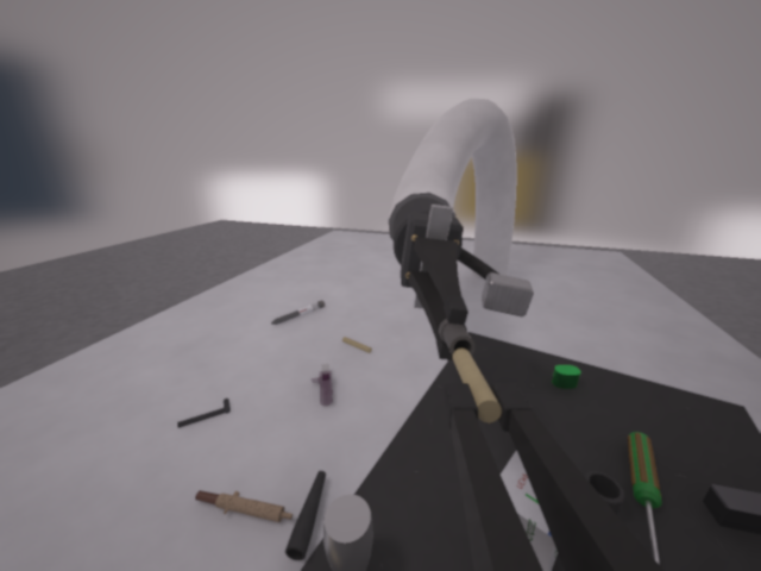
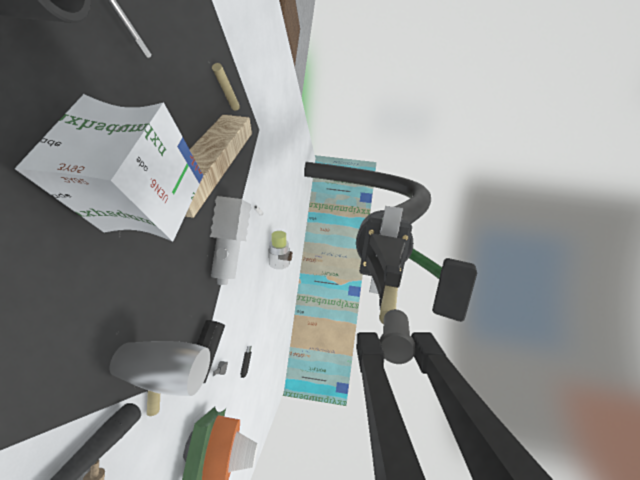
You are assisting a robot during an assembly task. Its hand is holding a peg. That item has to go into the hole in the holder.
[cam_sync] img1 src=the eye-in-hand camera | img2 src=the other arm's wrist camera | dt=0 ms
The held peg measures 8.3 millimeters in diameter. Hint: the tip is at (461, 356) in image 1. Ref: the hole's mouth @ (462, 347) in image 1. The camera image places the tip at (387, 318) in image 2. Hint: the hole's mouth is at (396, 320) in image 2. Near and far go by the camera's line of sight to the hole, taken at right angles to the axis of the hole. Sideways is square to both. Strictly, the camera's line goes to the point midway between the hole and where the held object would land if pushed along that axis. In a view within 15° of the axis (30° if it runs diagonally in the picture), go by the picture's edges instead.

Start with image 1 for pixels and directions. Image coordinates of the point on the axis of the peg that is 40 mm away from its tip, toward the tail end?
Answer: (483, 400)

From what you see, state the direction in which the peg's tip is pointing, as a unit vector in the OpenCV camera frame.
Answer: [0.03, -0.16, 0.99]

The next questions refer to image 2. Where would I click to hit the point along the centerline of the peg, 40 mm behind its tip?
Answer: (391, 290)

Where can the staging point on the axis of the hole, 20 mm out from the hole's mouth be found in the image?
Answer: (395, 302)

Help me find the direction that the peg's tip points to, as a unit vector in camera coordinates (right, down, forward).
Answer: [-0.28, 0.17, -0.94]

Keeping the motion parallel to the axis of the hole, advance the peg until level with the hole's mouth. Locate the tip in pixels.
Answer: (387, 319)

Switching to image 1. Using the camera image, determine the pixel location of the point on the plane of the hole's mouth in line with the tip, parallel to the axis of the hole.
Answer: (461, 356)

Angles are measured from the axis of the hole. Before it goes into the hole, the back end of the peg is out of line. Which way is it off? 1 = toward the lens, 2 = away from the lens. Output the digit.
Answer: 1

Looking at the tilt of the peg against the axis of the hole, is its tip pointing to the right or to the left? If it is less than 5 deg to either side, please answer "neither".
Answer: neither

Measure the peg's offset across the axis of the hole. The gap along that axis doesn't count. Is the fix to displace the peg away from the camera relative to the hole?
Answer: No

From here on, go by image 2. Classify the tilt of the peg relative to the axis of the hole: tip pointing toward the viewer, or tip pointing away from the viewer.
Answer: Toward
